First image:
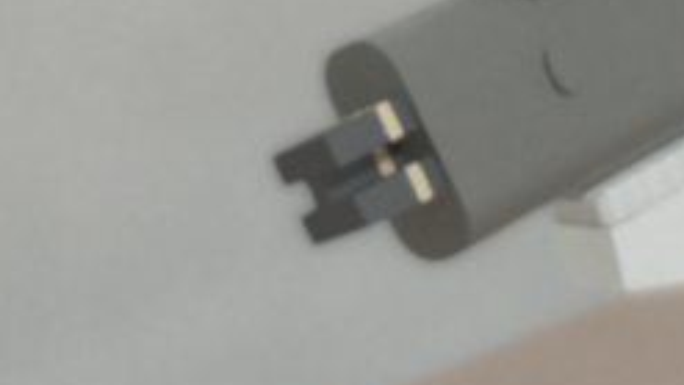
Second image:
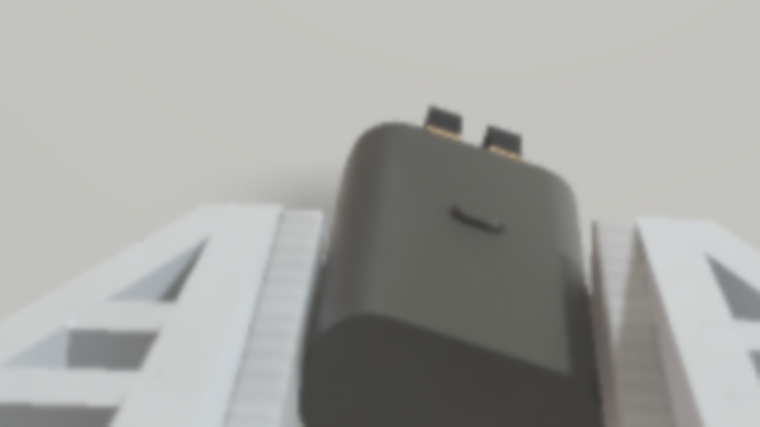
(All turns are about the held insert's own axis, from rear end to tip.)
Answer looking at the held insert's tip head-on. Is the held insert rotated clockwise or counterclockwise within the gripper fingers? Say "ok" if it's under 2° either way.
Counterclockwise
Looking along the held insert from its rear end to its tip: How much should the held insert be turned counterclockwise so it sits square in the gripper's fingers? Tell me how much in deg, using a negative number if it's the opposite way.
+17
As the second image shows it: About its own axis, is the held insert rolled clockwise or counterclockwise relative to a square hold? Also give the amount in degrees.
17° clockwise
